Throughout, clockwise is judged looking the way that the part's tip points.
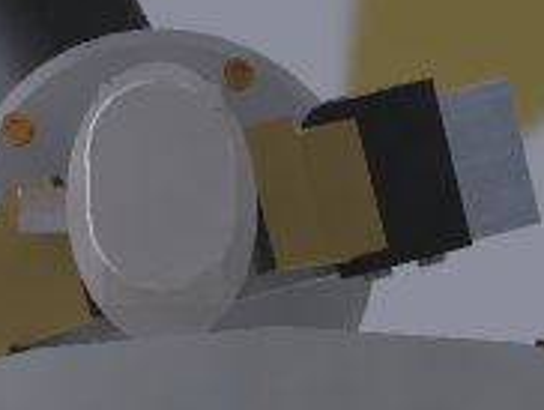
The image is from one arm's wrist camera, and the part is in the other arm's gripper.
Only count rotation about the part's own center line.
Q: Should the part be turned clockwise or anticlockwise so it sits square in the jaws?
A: clockwise

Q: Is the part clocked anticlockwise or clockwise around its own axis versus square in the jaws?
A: anticlockwise
